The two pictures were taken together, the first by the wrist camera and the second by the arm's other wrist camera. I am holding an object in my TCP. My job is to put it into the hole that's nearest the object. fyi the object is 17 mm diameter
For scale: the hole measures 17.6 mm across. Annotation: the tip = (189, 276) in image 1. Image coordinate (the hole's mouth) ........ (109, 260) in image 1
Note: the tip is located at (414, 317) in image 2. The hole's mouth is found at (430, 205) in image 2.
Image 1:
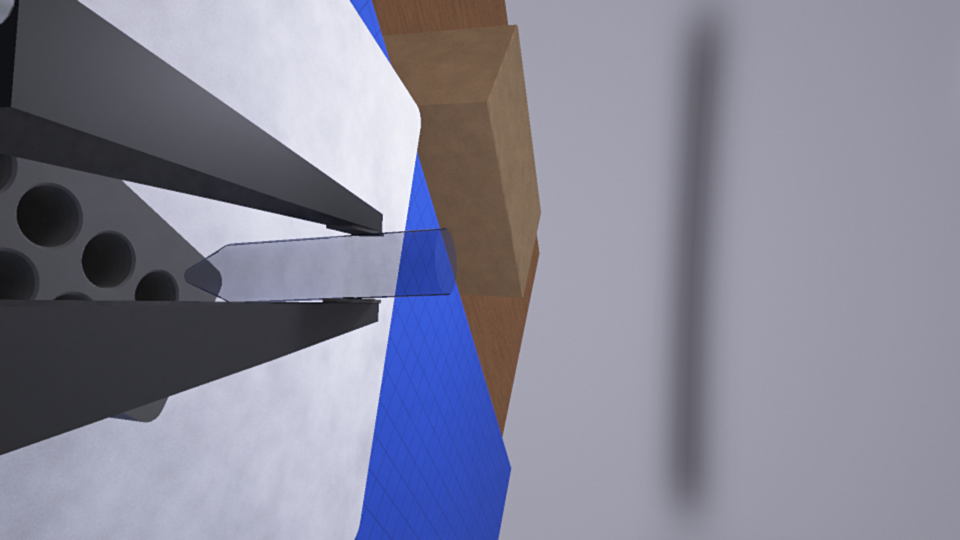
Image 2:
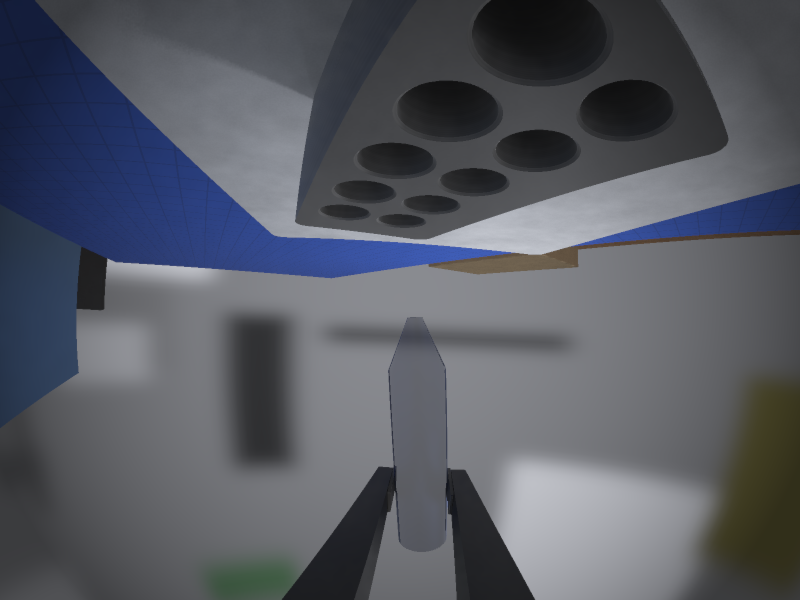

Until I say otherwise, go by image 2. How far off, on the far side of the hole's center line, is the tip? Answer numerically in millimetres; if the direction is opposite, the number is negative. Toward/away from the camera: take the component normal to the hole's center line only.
-5

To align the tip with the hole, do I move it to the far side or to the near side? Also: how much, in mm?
far side, 5 mm
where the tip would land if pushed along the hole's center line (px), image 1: (94, 271)
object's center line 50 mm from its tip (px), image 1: (345, 267)

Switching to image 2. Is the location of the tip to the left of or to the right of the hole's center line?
left

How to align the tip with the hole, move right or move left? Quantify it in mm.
right, 4 mm
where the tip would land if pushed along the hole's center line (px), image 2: (418, 200)
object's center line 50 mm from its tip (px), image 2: (420, 473)
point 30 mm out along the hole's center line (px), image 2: (428, 299)

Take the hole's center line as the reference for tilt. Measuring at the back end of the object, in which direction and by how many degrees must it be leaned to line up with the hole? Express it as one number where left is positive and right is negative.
+5°

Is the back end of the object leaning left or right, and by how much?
Right, 5°
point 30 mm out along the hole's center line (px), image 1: (188, 263)
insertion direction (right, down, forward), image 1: [-0.96, -0.04, 0.27]
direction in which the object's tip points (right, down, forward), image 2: [-0.05, -1.00, 0.03]

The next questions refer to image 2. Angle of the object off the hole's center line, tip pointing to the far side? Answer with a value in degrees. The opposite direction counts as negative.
0

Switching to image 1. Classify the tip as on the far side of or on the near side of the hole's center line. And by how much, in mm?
near side, 5 mm

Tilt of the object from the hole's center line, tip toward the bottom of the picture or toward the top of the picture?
down

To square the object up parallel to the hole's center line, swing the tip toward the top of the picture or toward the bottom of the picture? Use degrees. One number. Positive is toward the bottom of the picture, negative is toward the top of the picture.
-5
